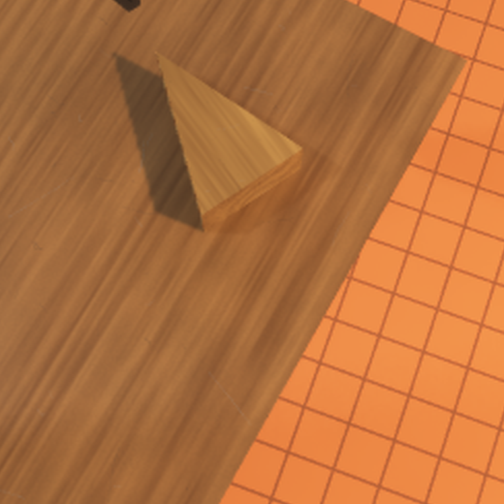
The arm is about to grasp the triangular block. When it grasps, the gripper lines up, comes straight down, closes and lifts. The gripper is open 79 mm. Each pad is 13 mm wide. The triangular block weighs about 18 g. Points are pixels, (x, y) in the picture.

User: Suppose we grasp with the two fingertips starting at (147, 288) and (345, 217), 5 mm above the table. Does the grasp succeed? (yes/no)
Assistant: no
